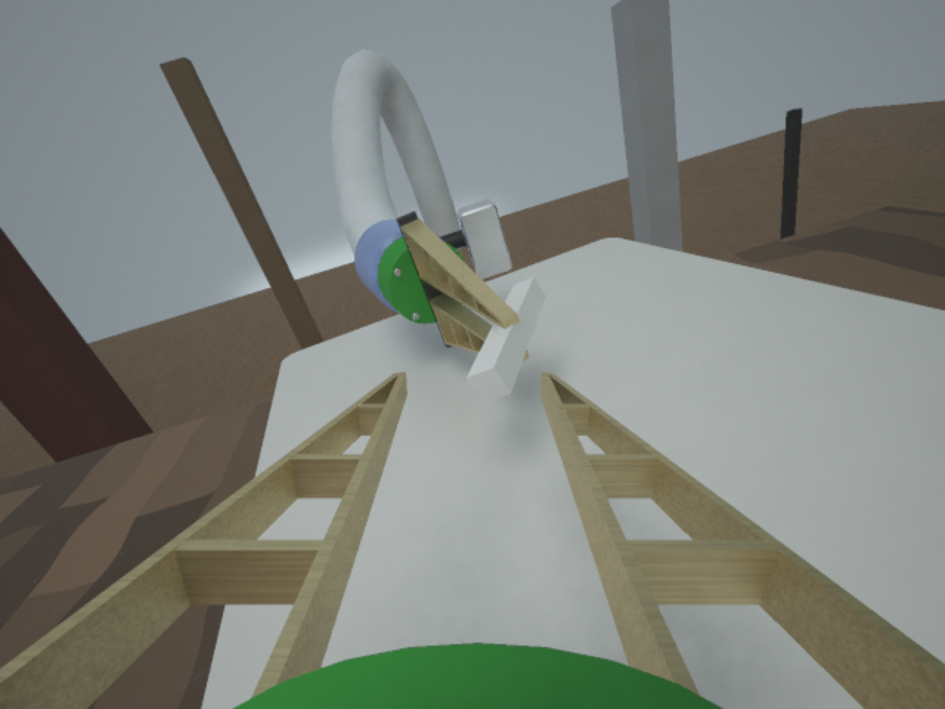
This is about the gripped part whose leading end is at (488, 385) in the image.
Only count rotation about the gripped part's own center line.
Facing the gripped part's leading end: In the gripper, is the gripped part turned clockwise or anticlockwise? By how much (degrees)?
17° anticlockwise
